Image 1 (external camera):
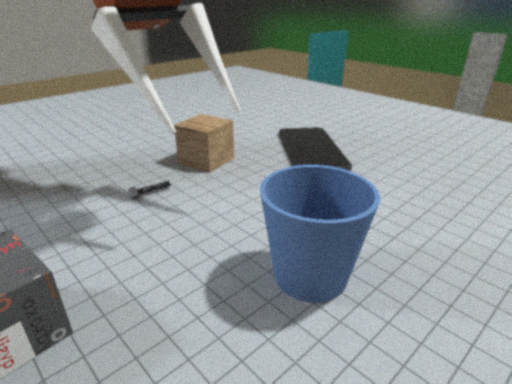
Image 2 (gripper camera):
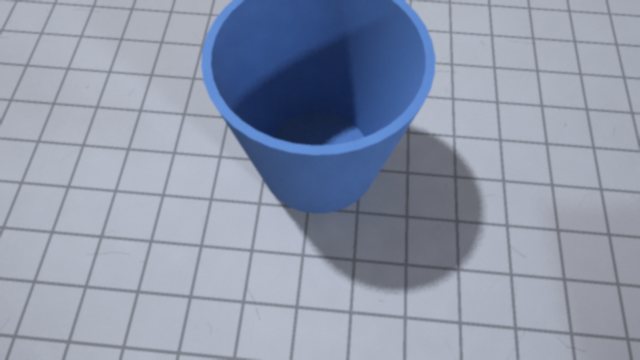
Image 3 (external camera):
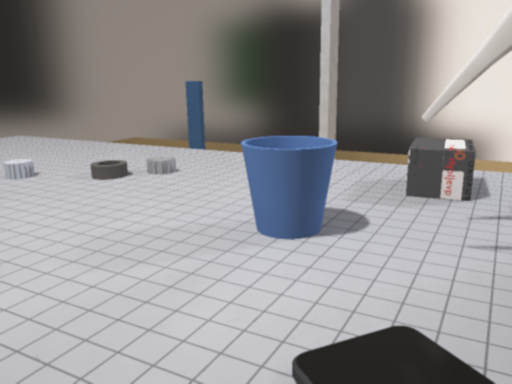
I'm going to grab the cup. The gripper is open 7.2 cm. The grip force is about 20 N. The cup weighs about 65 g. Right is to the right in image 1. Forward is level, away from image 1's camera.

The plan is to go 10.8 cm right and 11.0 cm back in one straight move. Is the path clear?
Yes.
